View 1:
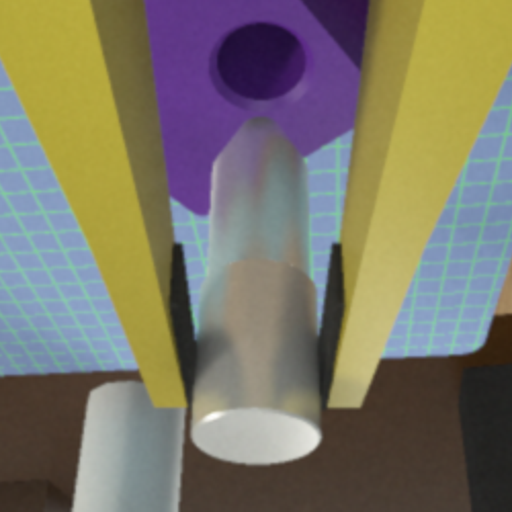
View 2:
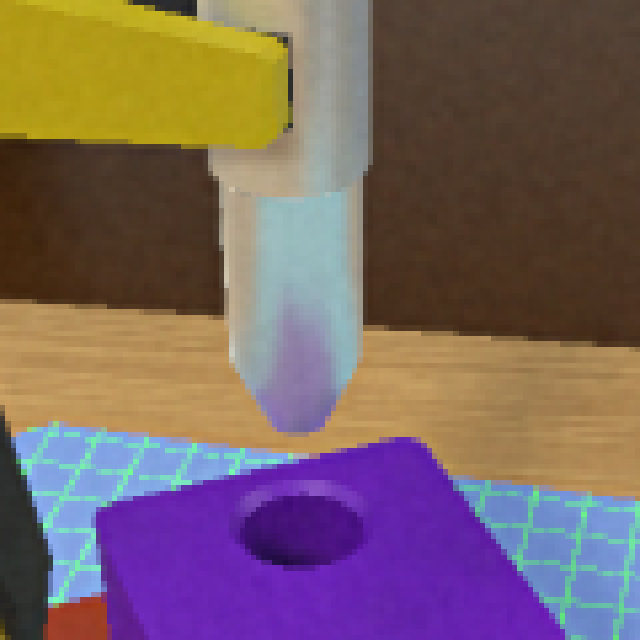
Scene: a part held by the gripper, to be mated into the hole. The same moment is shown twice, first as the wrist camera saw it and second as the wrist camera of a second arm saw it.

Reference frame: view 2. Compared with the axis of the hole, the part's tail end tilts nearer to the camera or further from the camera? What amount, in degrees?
0°
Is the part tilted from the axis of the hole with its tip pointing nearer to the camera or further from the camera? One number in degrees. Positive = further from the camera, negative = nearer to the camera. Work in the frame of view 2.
0
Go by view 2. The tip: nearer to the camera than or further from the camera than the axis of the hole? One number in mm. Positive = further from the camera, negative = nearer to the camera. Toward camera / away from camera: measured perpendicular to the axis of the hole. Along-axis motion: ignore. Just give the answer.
0.1
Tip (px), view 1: (261, 133)
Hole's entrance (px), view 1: (261, 69)
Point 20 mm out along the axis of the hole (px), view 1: (261, 128)
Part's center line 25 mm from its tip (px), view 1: (259, 217)
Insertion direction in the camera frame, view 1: [0.01, -0.90, 0.44]
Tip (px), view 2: (298, 418)
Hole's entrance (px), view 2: (302, 522)
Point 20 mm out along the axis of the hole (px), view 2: (299, 427)
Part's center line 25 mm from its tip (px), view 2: (293, 285)
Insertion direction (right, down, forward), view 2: [-0.01, 0.73, 0.68]
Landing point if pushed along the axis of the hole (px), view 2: (301, 521)
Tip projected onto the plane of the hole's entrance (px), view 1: (261, 68)
